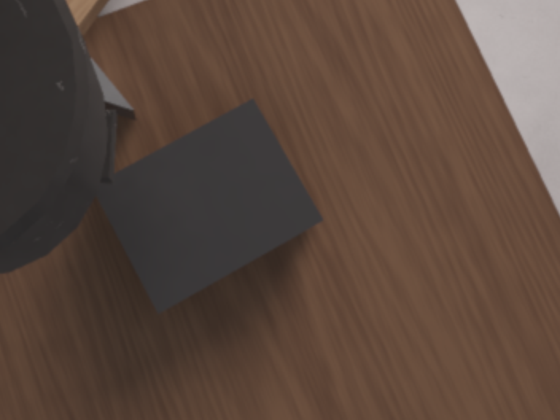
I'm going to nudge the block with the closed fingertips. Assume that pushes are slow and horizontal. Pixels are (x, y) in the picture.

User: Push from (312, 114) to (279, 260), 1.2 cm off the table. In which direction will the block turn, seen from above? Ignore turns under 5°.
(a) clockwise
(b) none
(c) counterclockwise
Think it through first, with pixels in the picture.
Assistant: In the picture, it goes mostly down.
The center of mass is at (205, 206).
The push's line passes right of the center of mass.
Pushing down, right of the center of mass, turns it clockwise.
Answer: a
